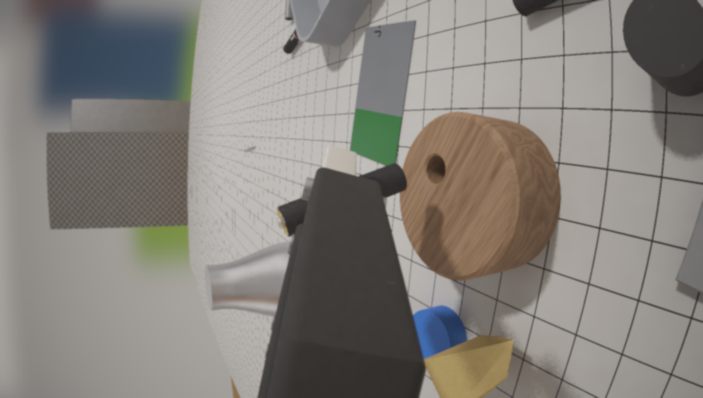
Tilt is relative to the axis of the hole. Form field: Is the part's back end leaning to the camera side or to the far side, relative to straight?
The back end leans 10° to the far side.

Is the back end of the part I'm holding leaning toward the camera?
No.

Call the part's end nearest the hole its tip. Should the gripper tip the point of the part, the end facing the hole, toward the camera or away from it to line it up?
Away from it

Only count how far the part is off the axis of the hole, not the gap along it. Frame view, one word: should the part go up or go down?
up

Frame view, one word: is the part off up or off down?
down

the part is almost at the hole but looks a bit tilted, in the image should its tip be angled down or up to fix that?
its tip should be angled down.

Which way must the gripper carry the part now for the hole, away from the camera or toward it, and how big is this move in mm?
Away from the camera, 2.2 mm.

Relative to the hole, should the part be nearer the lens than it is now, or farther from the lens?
Farther
